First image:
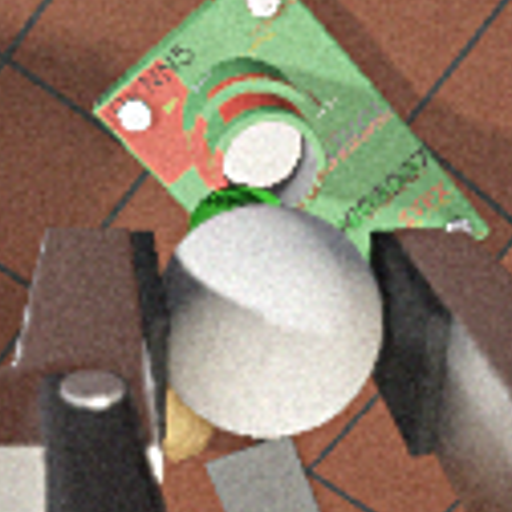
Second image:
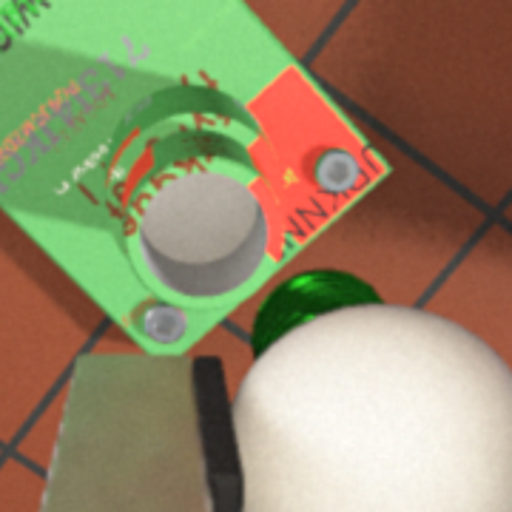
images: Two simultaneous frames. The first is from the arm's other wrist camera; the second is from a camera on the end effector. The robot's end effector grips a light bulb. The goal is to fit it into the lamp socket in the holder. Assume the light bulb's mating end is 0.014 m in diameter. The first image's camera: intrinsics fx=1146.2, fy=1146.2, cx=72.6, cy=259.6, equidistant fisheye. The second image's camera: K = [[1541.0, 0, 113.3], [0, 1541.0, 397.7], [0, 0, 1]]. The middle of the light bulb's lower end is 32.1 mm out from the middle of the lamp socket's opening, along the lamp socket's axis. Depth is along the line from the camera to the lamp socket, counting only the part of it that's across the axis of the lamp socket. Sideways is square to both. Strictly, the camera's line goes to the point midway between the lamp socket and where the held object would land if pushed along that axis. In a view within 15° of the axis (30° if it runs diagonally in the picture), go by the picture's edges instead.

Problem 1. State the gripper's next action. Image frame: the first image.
Move the light bulb 7.9 mm to the right and 4.7 mm away from the viewer. Then push it straight in.
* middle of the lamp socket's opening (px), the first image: [270, 168]
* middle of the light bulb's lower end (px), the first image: [239, 231]
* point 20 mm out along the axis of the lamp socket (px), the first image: [291, 208]
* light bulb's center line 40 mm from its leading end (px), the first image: [279, 361]
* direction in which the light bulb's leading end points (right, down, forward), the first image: [0.03, -0.35, 0.94]
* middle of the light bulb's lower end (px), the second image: [319, 333]
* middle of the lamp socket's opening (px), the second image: [204, 235]
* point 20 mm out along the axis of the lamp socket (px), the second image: [216, 288]
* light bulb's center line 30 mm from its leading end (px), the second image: [379, 465]
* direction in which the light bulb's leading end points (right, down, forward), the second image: [-0.03, -0.38, 0.92]
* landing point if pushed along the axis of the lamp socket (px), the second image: [282, 242]
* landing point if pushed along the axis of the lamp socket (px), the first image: [213, 163]
